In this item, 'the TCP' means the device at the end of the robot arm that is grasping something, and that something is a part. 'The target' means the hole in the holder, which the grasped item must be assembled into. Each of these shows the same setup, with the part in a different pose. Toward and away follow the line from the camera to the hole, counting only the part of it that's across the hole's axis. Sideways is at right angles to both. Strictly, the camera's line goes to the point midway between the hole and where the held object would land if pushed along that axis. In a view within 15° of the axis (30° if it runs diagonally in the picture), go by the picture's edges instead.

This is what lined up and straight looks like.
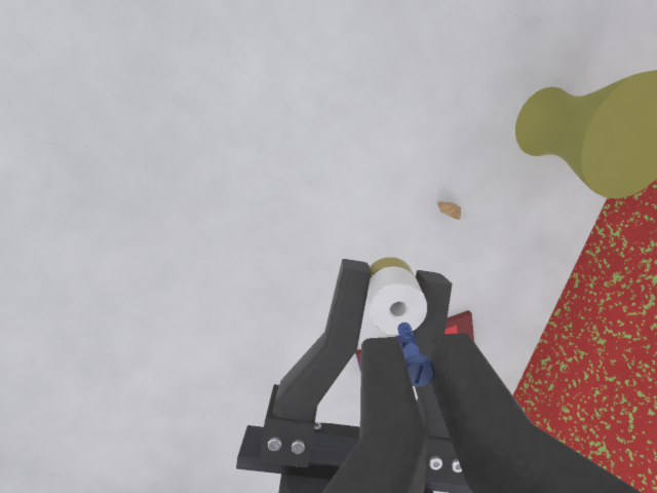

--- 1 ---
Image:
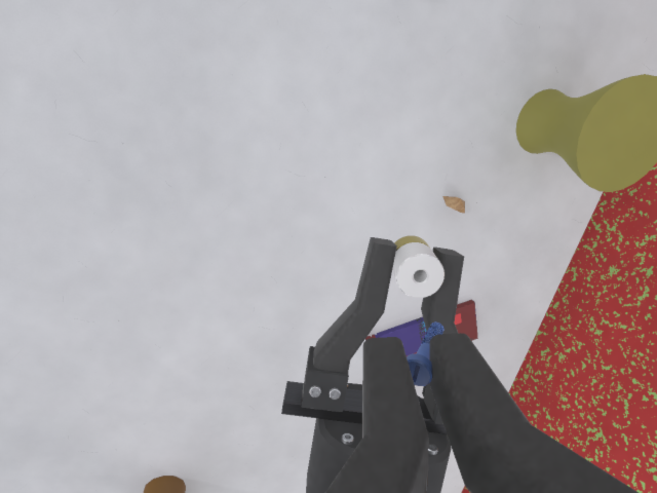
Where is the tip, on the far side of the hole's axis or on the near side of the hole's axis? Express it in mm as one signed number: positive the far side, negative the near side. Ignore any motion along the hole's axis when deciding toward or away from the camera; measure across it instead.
-2.9
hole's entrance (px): (420,276)
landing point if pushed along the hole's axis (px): (411,273)
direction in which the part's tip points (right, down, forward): [0.44, -0.35, 0.83]

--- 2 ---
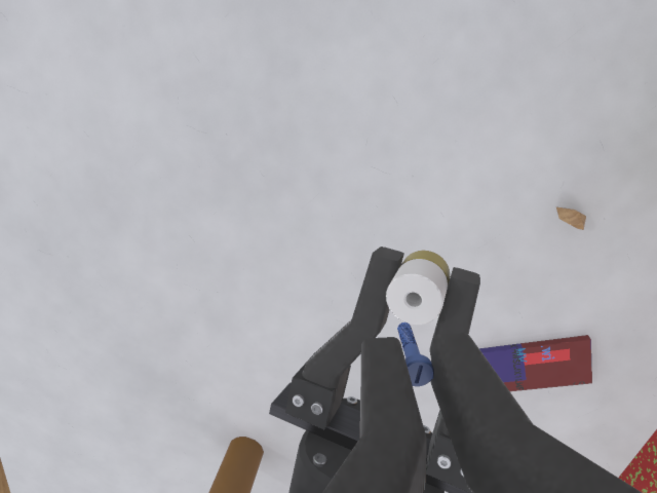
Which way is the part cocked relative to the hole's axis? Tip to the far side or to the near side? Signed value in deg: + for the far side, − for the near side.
6.9
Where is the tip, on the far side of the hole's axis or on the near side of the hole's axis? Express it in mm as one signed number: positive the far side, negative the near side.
1.3
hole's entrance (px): (413,300)
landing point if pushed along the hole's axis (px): (413,304)
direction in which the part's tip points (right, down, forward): [-0.02, -0.33, 0.95]

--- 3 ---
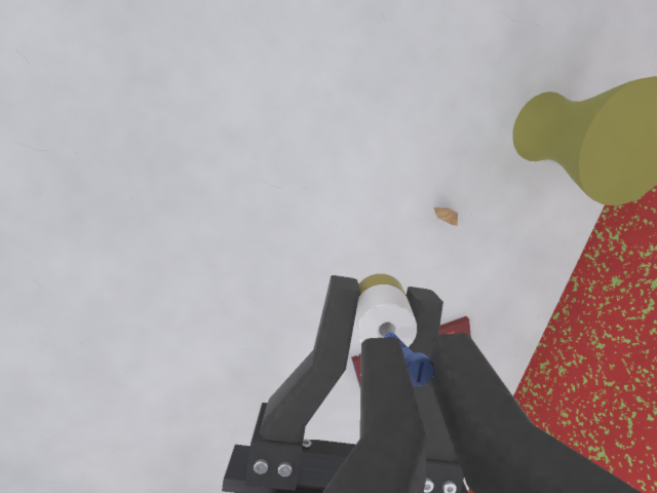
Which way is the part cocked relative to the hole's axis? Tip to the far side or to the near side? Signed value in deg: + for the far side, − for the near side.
6.7
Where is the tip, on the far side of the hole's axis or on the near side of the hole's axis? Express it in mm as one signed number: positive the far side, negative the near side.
-1.3
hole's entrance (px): (387,330)
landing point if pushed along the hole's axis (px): (387,327)
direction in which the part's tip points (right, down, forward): [-0.22, -0.15, 0.96]

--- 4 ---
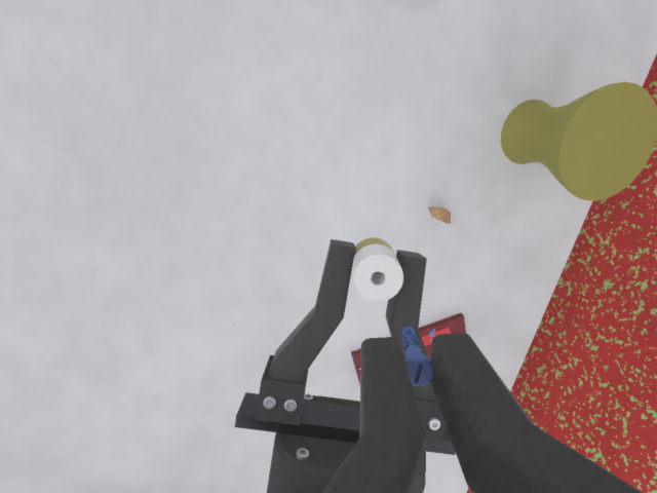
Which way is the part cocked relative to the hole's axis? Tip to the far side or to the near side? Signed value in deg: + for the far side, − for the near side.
3.2
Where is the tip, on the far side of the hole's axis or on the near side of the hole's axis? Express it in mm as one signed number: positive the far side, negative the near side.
6.3
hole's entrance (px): (378,279)
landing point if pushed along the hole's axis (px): (393,291)
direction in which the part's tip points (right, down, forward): [0.05, -0.25, 0.97]
